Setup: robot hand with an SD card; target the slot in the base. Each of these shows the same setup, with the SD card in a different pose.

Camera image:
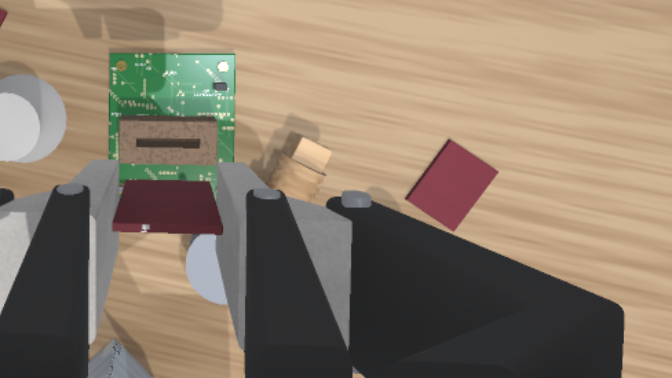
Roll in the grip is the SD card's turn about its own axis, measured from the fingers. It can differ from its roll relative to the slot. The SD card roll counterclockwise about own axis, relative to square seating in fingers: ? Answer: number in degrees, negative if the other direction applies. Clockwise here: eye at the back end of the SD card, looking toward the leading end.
0
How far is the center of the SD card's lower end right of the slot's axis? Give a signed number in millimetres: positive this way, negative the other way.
0.0
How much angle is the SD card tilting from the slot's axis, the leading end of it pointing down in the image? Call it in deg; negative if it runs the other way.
0
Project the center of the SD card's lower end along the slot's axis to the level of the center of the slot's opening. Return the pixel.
(168, 143)

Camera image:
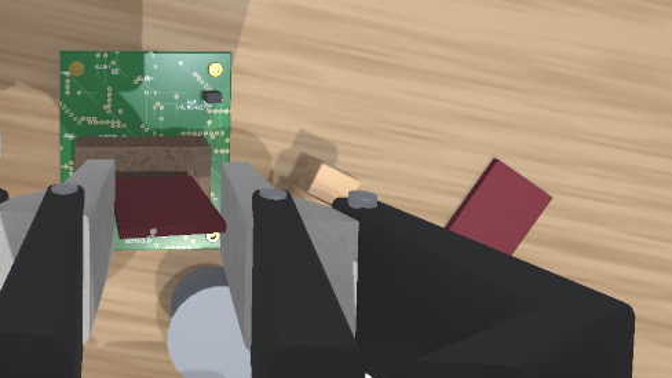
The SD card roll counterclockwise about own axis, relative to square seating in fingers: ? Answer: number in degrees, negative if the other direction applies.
0
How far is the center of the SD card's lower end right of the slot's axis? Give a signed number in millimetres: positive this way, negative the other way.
2.1
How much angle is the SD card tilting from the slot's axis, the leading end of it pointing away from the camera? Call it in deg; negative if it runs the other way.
-2
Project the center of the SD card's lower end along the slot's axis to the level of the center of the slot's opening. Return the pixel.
(150, 178)

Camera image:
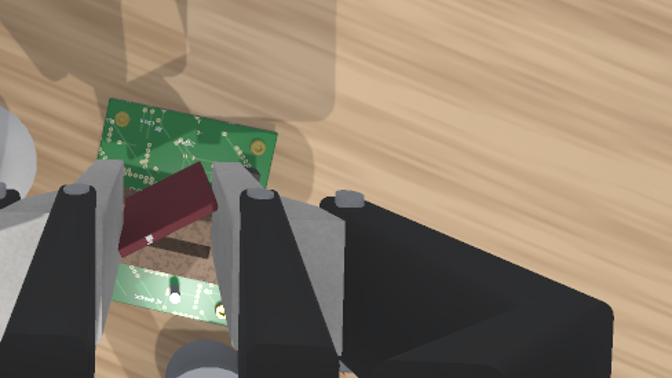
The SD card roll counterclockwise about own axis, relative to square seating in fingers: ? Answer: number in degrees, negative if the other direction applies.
28
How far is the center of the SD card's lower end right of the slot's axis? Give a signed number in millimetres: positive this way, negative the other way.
-0.9
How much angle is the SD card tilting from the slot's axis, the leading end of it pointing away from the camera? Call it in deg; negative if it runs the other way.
-1
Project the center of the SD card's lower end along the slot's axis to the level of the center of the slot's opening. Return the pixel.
(164, 181)
